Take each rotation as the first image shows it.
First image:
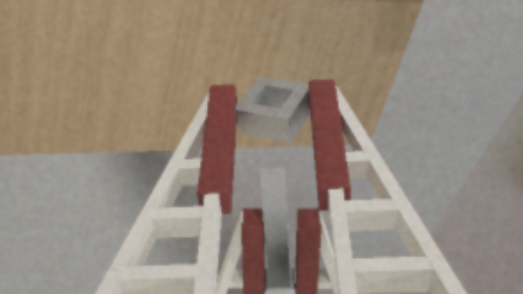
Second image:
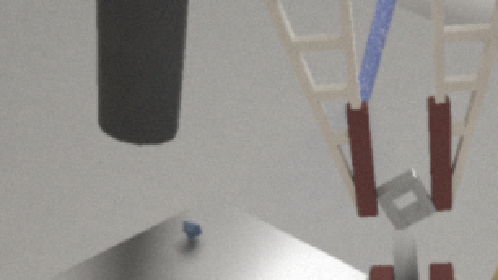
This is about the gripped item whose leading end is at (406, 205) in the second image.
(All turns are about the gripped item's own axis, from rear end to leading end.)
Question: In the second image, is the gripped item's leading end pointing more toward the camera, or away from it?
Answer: Toward
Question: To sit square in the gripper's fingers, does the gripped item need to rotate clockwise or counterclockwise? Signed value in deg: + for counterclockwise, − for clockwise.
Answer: 25
